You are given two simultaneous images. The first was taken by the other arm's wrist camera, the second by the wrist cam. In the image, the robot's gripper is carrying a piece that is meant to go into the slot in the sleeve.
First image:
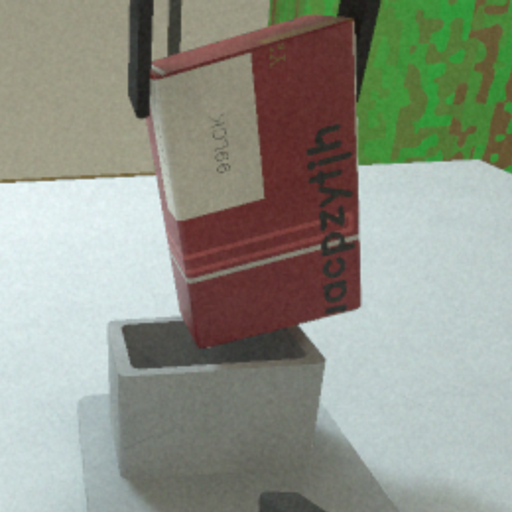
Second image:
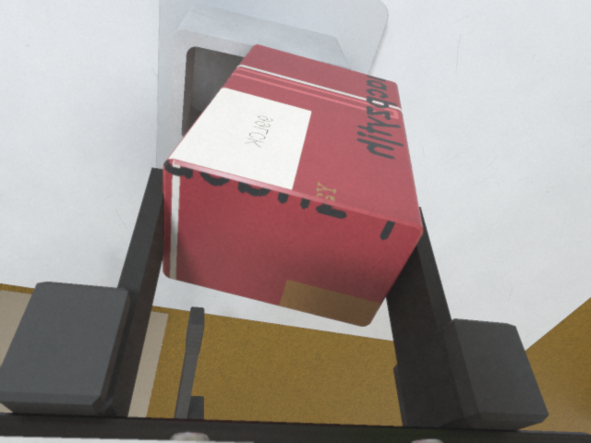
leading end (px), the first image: (264, 310)
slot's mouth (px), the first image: (208, 340)
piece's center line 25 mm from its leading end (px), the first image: (257, 242)
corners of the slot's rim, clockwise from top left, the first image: (120, 324), (276, 314), (309, 357), (131, 369)
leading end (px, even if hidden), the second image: (314, 109)
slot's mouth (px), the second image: (257, 110)
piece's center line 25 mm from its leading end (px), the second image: (307, 138)
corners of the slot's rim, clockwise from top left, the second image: (186, 44), (340, 78), (313, 163), (180, 140)
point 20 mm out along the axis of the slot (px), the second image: (256, 133)
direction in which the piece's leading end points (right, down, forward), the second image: [0.13, -0.63, 0.77]
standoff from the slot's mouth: 7 mm
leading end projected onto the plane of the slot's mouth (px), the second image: (312, 102)
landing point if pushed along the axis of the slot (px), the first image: (263, 327)

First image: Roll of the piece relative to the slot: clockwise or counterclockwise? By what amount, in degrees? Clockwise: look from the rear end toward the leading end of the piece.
1° counterclockwise

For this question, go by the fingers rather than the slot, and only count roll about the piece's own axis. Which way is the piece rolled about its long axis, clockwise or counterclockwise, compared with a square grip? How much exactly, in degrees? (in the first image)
0°

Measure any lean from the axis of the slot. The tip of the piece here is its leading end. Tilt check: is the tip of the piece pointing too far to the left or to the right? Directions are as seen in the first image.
right

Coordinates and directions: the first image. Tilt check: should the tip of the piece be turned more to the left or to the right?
left

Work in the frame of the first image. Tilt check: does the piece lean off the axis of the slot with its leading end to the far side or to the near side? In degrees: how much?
4° to the far side

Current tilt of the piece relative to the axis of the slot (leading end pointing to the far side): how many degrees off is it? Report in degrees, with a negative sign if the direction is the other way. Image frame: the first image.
4

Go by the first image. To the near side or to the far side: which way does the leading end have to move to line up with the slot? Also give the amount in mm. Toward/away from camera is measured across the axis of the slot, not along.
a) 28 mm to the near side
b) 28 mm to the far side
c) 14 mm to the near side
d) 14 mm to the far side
c

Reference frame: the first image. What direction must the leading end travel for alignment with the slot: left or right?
left

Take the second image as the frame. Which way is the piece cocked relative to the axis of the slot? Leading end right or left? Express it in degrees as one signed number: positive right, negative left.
11

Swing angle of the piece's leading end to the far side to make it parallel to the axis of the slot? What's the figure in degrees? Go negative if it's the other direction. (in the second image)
-3
